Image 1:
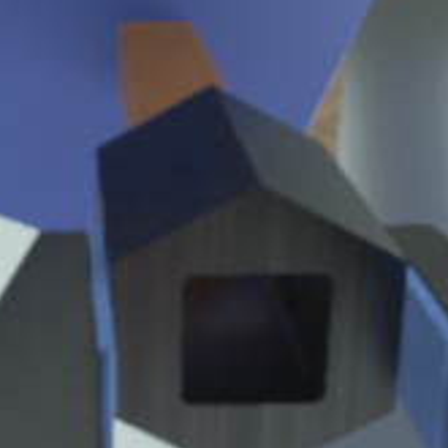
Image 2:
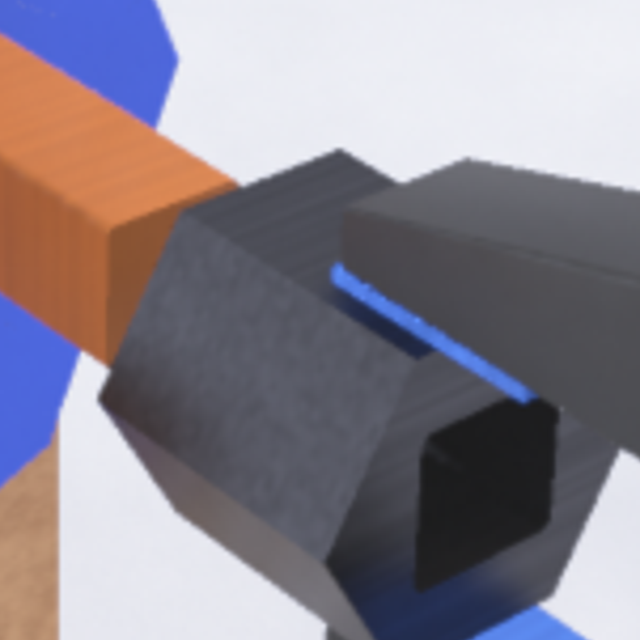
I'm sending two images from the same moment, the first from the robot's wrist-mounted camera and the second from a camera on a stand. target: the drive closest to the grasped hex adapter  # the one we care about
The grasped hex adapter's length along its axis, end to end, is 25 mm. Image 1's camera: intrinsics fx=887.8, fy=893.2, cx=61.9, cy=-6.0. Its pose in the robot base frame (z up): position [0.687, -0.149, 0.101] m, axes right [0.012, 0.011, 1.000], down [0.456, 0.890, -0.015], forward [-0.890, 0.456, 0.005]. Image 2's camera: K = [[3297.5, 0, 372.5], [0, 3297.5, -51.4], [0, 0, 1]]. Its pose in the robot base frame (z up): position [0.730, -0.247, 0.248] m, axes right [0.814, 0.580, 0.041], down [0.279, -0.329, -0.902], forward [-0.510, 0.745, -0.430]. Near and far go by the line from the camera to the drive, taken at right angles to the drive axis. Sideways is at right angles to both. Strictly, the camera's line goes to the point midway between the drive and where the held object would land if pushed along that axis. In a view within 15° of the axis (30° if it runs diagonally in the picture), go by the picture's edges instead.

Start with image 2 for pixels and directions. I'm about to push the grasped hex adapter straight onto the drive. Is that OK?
Yes. It's lined up and straight, so slide it straight on.
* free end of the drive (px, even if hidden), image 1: [194, 169]
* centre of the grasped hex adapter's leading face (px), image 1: [207, 205]
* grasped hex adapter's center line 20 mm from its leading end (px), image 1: [243, 307]
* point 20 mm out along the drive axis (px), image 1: [224, 253]
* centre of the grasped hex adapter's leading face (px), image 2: [255, 329]
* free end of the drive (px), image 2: [174, 275]
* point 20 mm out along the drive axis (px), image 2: [348, 391]
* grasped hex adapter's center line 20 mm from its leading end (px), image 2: [438, 451]
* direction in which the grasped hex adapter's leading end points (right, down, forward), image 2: [-0.66, -0.35, 0.66]
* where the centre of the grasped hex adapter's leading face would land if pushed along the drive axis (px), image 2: [174, 275]
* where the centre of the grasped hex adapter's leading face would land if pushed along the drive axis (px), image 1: [194, 169]
